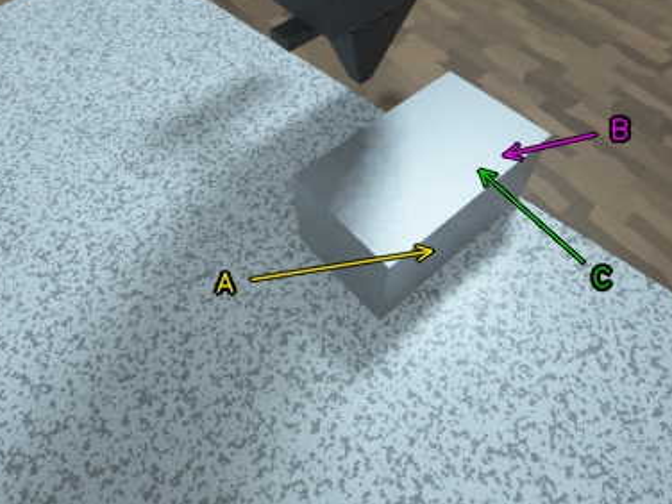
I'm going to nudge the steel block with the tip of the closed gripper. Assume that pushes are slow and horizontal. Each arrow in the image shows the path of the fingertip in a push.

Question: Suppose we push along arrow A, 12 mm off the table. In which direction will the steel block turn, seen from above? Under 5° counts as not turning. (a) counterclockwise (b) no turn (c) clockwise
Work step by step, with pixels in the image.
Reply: The push goes from (251, 279) to (431, 250).
In the image, it goes mostly right.
The center of mass is at (416, 189). Projected to the push's height, it's at (413, 203).
The push's line passes below the center of mass.
Pushing right, below the center of mass, turns it counterclockwise.
Answer: a
